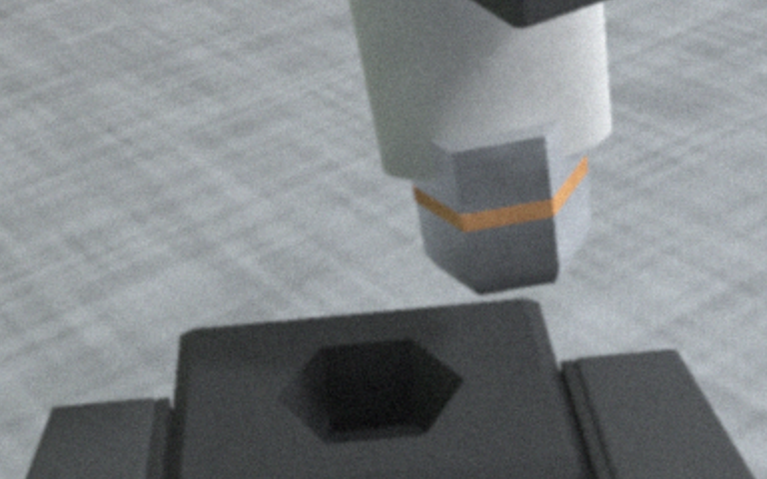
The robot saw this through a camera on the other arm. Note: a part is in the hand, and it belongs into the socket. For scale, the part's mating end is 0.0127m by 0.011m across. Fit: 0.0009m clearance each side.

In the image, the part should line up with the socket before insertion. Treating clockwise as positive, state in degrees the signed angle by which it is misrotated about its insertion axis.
+2°

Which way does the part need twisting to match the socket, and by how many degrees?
Counterclockwise, 2°

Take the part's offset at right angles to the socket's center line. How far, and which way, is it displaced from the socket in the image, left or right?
11.2 mm right

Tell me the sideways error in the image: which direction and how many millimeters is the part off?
Right, 11.2 mm

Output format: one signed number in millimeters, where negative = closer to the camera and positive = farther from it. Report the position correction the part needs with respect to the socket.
-5.3

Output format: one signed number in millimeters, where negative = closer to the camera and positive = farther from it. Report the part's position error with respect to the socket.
5.3

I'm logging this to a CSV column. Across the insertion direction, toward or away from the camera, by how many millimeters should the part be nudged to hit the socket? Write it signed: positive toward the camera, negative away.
5.3

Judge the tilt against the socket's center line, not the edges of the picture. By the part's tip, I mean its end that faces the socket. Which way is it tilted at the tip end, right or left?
right

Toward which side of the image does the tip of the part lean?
Right

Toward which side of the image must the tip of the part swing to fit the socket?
Left
